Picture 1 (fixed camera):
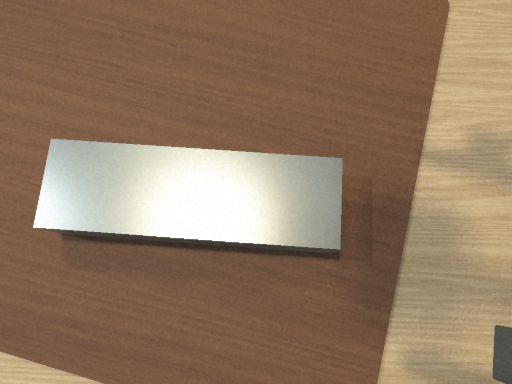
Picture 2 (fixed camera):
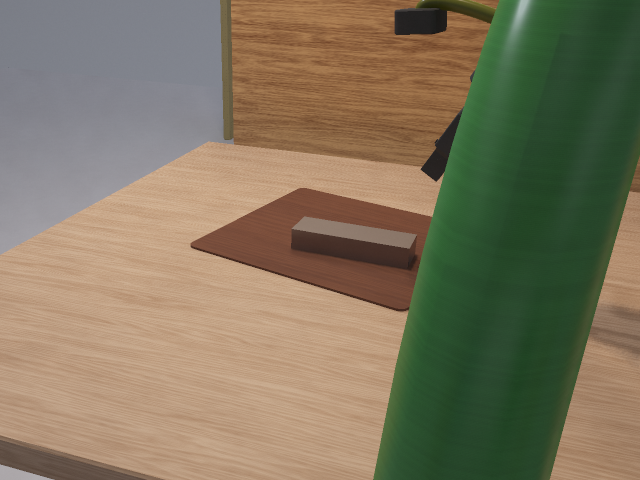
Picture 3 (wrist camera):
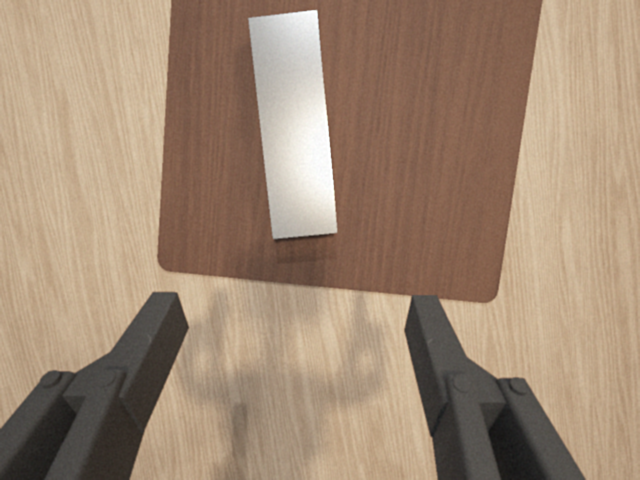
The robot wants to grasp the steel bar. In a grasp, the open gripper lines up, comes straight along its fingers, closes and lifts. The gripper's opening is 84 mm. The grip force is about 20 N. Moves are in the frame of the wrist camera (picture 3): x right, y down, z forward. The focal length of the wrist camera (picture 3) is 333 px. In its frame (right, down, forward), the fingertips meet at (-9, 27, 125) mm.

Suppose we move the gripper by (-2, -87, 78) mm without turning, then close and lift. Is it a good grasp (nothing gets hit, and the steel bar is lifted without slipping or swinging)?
No.

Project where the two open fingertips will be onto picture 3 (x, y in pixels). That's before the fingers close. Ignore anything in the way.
(232, 142) and (370, 143)

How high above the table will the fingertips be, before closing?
32 mm
